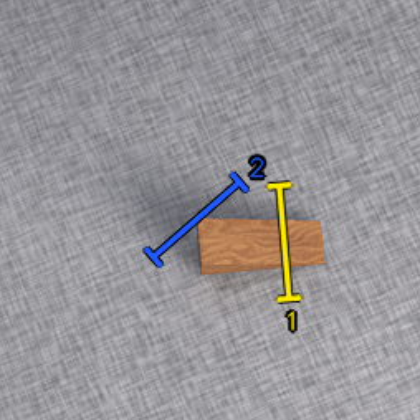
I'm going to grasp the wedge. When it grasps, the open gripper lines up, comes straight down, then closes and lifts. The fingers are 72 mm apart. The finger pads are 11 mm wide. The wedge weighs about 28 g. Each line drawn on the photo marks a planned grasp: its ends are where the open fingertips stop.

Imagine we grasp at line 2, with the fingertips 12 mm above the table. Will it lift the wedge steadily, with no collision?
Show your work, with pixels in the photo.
Open fingertips: [153, 257] and [239, 182]
Way in: clear.
The fingers overlap it by 26 mm from their tips.
They meet a corner or a slope.
That's too steep for friction to hold.
Answer: No
